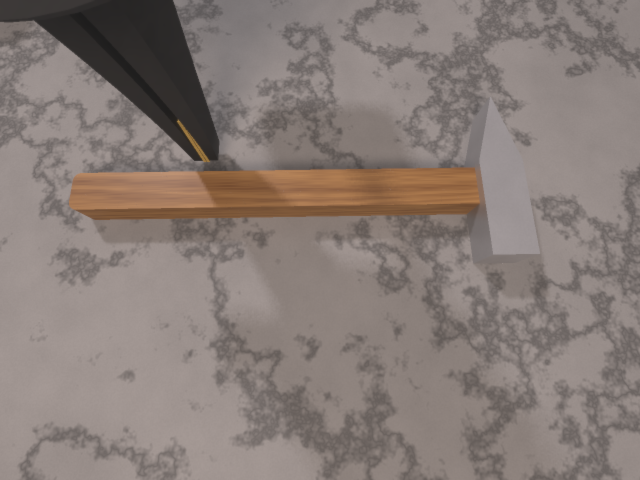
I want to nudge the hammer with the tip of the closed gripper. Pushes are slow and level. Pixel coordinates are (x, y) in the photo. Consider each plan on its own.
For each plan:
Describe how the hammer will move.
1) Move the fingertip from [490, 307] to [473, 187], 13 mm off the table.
It slides, and turns counterclockwise by about 10° (seen from above).
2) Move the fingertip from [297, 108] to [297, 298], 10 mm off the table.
It slides, and turns counterclockwise by about 40° (seen from above).
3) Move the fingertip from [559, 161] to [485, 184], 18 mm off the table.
It slides along with almost no turn.
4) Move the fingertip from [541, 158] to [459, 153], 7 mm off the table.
It slides, and turns counterclockwise by about 30° (seen from above).
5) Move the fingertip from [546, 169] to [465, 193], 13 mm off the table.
It slides along with almost no turn.
